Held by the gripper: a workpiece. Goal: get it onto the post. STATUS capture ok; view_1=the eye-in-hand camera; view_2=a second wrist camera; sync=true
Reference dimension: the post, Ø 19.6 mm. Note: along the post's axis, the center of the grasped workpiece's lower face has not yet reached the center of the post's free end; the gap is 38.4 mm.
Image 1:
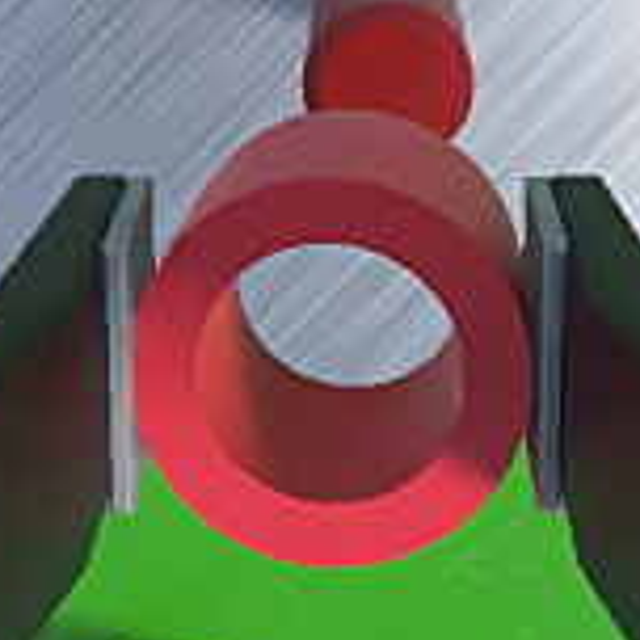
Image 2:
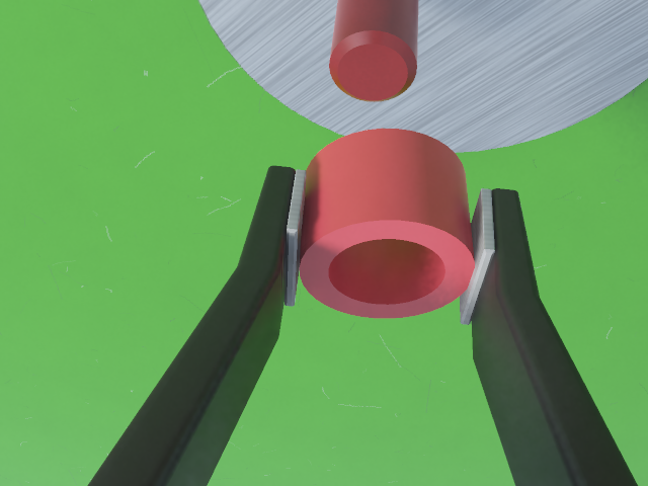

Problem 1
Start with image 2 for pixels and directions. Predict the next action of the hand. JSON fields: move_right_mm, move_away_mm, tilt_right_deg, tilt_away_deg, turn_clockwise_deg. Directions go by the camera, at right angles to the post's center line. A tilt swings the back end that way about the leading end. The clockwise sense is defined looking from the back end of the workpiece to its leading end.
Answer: {"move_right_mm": -4.0, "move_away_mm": 4.5, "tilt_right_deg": -4, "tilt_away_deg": -4, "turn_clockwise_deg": 0}
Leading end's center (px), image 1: (350, 276)
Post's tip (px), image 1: (388, 90)
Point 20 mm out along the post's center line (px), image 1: (390, 152)
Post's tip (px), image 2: (372, 73)
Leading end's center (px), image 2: (384, 183)
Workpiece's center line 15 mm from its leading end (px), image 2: (385, 248)
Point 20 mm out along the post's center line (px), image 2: (367, 134)
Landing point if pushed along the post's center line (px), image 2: (391, 57)
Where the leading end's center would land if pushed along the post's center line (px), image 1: (355, 130)
